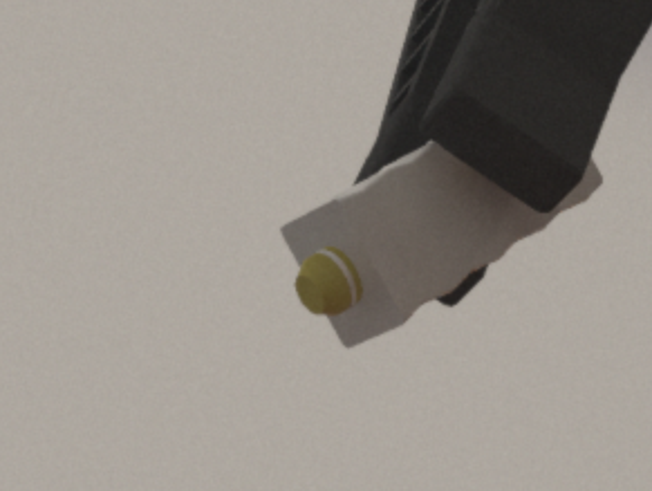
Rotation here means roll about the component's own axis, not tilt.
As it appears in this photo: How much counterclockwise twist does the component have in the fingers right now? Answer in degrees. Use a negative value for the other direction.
-15.7
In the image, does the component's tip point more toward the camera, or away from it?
toward
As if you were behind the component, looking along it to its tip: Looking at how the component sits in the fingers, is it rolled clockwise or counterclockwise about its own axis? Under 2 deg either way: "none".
counterclockwise
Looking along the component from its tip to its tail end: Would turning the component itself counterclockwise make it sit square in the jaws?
yes
